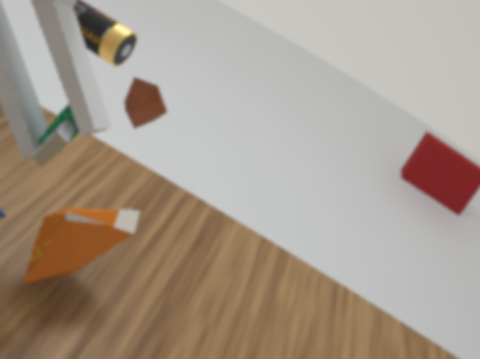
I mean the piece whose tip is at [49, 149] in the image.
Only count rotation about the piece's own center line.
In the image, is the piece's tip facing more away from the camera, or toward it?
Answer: Toward

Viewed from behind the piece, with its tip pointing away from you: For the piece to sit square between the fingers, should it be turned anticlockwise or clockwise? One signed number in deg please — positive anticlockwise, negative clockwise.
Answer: 20

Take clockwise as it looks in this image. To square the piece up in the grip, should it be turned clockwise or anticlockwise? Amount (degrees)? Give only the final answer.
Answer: 20 degrees clockwise

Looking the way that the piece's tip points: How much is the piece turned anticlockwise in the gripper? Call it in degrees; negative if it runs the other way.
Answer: -20

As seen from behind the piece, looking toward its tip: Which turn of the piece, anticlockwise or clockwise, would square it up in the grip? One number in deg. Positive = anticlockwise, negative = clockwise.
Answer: 20
